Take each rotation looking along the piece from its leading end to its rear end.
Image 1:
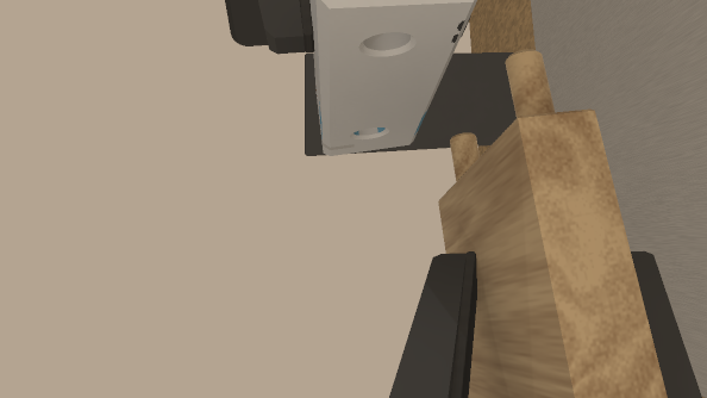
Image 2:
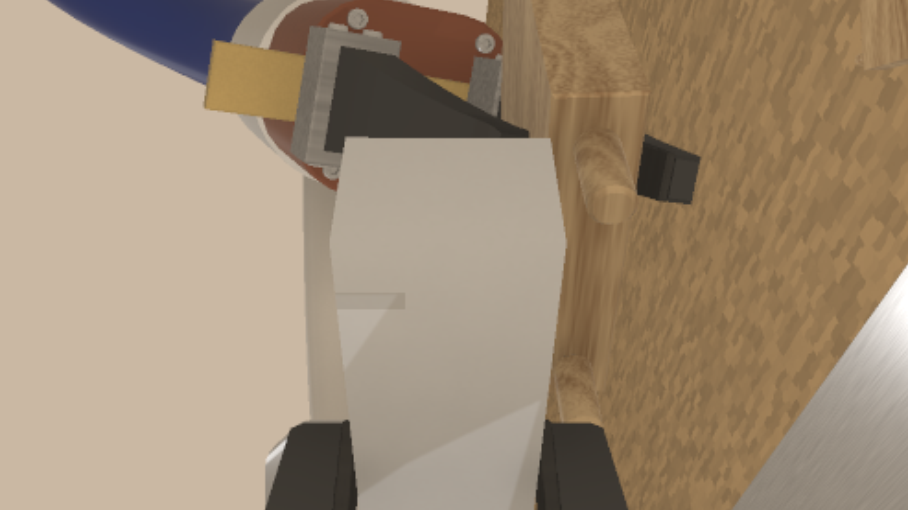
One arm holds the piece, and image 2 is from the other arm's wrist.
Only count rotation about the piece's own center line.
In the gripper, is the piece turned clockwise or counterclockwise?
counterclockwise
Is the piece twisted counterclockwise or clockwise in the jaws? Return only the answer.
counterclockwise
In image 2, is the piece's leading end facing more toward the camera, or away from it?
toward
